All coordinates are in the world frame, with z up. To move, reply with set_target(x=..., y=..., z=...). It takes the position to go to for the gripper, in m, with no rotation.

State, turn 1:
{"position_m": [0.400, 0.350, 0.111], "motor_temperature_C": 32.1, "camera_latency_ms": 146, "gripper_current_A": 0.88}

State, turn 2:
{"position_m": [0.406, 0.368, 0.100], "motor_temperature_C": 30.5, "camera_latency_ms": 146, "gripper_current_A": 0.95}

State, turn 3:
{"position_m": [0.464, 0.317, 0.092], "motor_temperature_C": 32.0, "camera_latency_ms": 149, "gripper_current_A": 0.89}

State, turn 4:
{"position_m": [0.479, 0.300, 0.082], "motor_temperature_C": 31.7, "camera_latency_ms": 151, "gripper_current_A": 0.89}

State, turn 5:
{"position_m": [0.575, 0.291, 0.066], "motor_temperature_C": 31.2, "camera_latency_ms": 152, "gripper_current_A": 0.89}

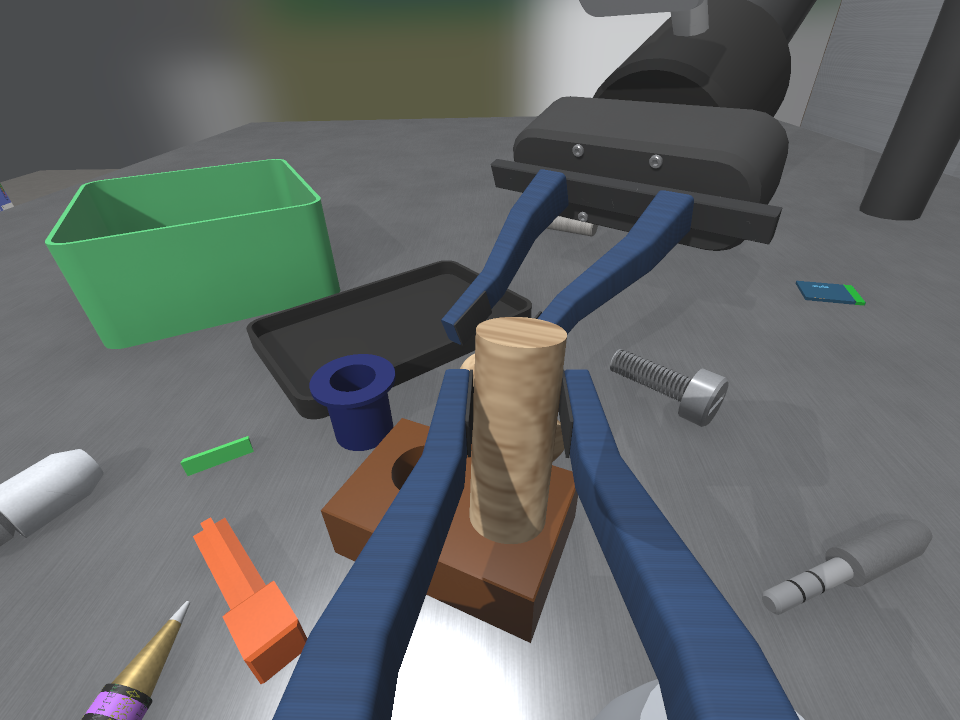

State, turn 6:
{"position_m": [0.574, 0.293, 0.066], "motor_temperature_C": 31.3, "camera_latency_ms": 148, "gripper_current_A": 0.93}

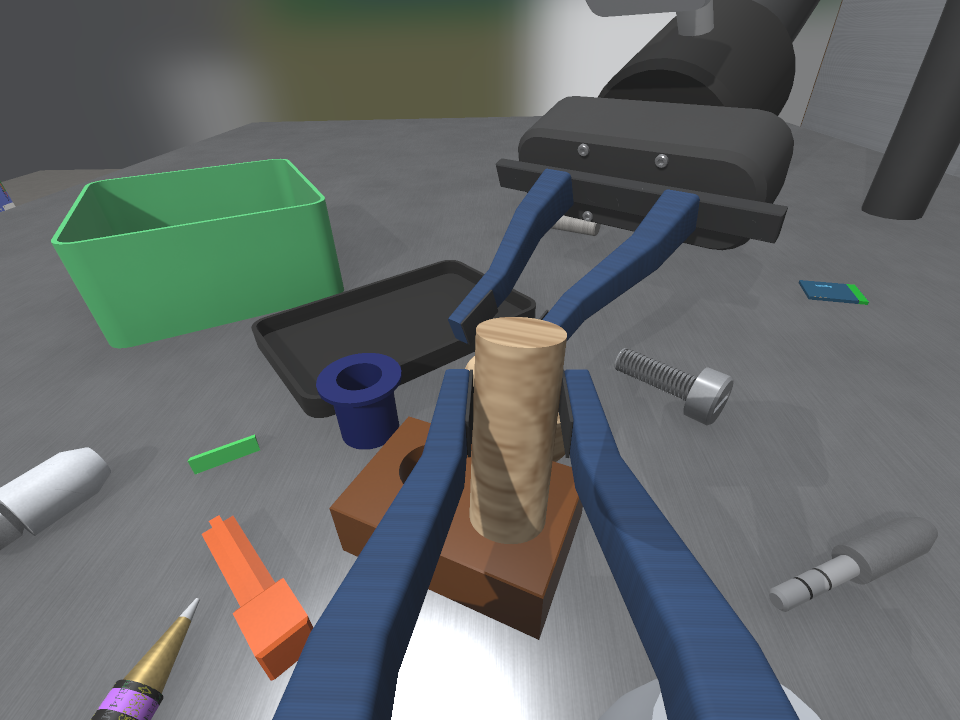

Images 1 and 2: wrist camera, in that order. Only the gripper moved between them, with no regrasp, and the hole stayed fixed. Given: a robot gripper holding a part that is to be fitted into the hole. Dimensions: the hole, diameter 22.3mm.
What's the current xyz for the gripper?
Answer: [0.574, 0.293, 0.066]

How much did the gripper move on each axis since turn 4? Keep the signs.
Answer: [0.095, -0.007, -0.016]

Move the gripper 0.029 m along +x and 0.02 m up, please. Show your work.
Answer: Now at [0.574, 0.293, 0.066]
Move by [0.029, 0.000, 0.020]
x: 0.574 + 0.029 = 0.603
y: 0.293 + 0.000 = 0.293
z: 0.066 + 0.020 = 0.086
Answer: set_target(x=0.603, y=0.293, z=0.086)
